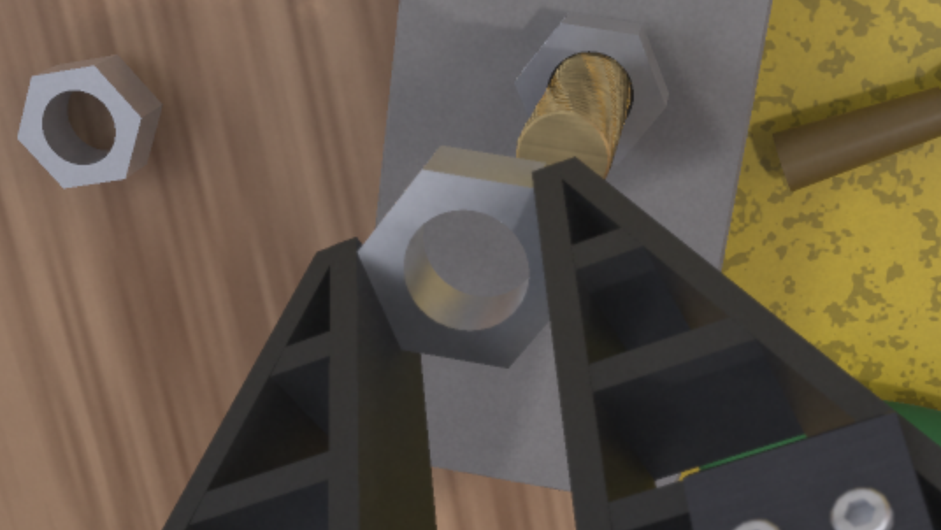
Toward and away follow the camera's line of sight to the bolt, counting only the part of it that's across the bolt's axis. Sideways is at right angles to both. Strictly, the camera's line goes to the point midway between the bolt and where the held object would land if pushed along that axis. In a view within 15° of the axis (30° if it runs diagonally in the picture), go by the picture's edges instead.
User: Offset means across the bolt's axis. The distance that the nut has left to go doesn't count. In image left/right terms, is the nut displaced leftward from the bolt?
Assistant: Yes

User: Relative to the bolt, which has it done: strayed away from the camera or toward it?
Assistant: away

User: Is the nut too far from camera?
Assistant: Yes

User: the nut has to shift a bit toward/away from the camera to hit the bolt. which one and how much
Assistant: toward, 4 mm
